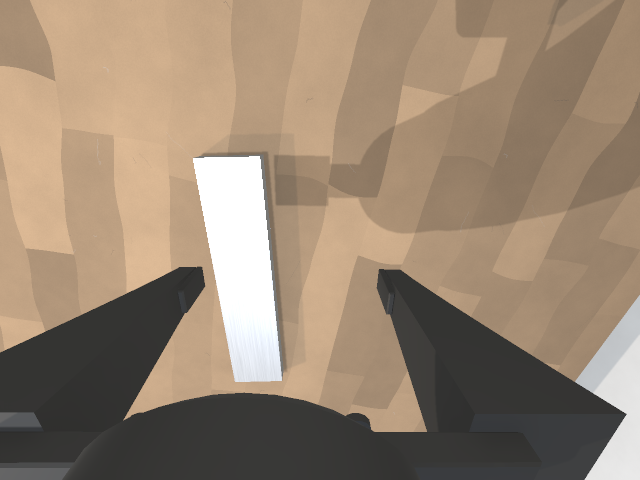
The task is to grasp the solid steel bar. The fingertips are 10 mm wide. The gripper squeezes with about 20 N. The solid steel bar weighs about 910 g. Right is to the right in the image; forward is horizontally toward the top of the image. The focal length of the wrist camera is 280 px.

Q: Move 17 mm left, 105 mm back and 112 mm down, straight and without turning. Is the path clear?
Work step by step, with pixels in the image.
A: Path of the gripper's tip: (291, 277) to (287, 313)
Height above the table: 101 mm to -12 mm
After 121 mm, a finger hits the solid steel bar at (240, 313).
Answer: No.
